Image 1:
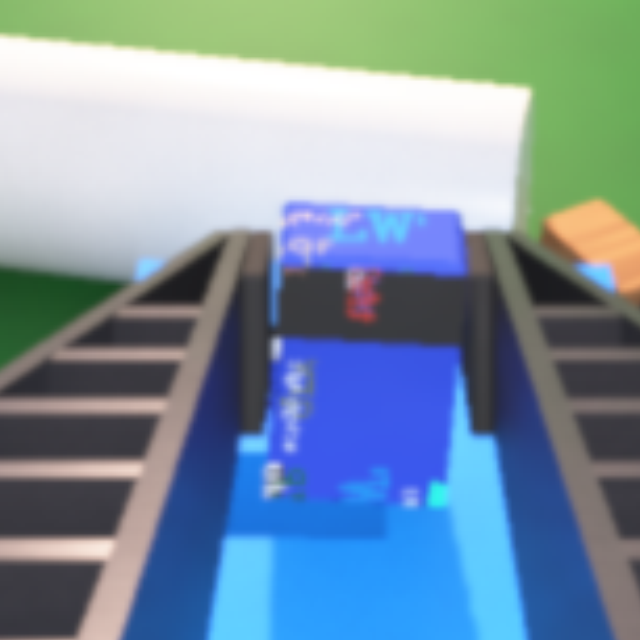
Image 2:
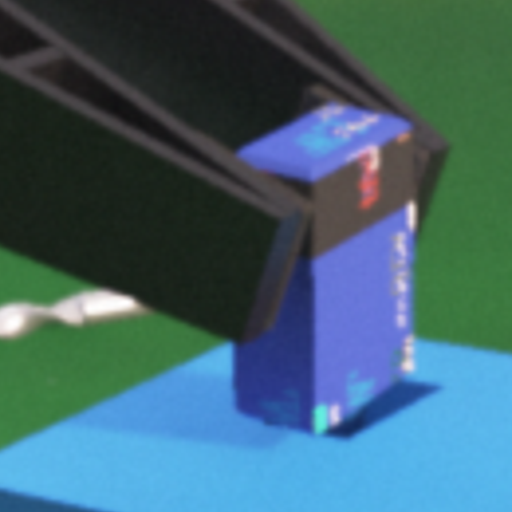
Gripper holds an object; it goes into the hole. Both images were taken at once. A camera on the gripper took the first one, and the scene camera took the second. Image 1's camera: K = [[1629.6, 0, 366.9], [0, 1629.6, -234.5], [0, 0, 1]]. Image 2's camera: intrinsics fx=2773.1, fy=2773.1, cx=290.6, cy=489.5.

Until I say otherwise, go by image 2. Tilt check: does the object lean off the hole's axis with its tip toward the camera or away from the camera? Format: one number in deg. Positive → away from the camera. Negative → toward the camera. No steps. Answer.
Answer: 6
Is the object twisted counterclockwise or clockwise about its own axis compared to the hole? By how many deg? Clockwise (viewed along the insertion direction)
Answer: Counterclockwise, 1 deg
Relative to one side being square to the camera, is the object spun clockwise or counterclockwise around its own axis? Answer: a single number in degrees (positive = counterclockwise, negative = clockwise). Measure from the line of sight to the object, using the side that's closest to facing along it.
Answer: -34
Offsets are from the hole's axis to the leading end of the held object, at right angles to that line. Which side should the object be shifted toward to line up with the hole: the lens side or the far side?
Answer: the far side
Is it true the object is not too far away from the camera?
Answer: Yes
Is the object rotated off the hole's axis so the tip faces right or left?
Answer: Left
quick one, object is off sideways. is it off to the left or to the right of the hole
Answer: to the left
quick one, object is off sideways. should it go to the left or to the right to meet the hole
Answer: to the right
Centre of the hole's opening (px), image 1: (296, 493)
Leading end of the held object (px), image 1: (354, 471)
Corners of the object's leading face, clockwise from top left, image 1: (277, 437), (431, 446), (435, 506), (273, 497)
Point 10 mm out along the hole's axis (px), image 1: (295, 415)
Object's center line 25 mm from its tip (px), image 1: (372, 248)
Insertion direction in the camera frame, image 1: [0.00, 0.92, 0.40]
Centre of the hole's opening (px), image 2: (355, 404)
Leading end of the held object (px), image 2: (324, 397)
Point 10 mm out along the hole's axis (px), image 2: (350, 308)
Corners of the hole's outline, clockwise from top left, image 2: (260, 423), (362, 371), (446, 386), (347, 440)
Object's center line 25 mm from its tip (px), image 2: (321, 155)
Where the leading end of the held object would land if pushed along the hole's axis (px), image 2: (325, 422)
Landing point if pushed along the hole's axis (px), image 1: (354, 491)
